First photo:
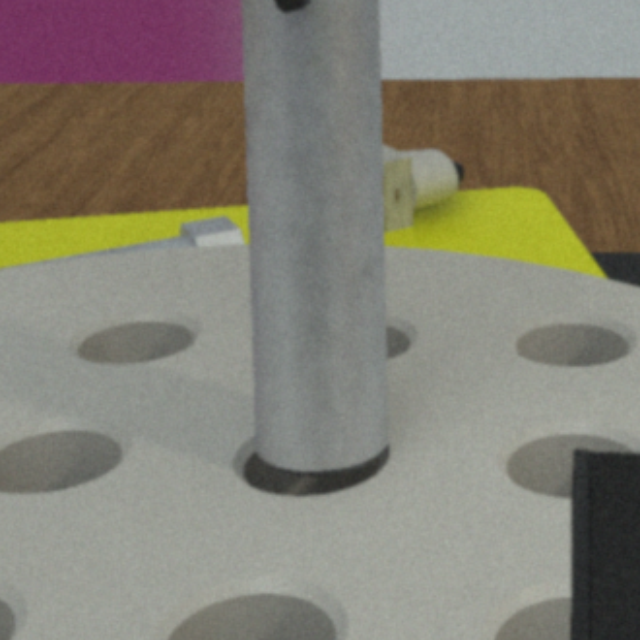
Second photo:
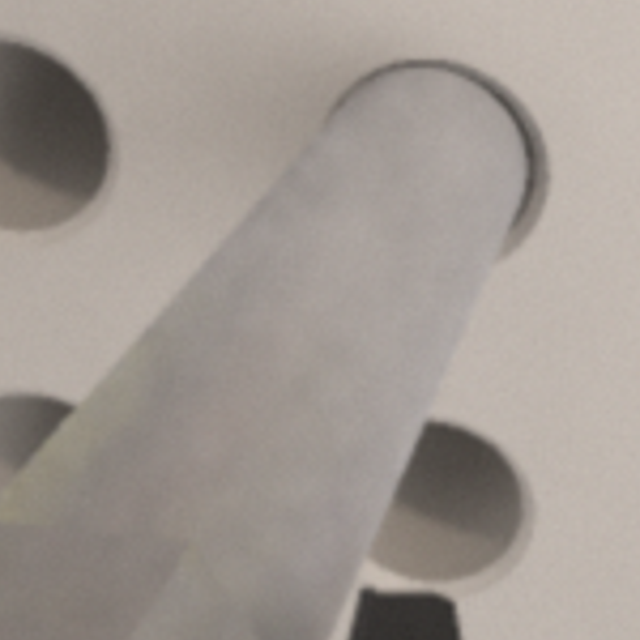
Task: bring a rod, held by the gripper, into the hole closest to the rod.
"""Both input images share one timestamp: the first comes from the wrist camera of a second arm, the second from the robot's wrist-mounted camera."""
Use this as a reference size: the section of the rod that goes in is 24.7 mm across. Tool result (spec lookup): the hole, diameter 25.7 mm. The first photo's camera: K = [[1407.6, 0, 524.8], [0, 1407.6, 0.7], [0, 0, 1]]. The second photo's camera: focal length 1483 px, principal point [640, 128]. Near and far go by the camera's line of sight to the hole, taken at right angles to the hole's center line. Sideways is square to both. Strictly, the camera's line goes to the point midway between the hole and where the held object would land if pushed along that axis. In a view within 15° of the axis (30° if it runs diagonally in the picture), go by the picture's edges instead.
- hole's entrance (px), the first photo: [312, 455]
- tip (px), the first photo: [322, 451]
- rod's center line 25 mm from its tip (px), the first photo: [319, 323]
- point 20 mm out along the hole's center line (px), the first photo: [308, 355]
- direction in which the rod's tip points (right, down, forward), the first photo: [0.01, 0.99, 0.12]
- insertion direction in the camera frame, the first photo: [0.00, 0.98, 0.18]
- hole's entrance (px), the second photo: [432, 171]
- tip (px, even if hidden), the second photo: [430, 158]
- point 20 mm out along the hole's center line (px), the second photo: [403, 234]
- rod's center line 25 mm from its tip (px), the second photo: [379, 238]
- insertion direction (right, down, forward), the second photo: [0.03, -0.33, 0.94]
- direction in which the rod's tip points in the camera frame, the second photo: [0.09, -0.33, 0.94]
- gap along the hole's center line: 1 mm
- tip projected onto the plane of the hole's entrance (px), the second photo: [431, 156]
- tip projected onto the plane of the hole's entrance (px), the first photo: [322, 455]
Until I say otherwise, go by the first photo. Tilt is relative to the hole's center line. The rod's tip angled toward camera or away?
toward
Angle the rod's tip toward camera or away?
away
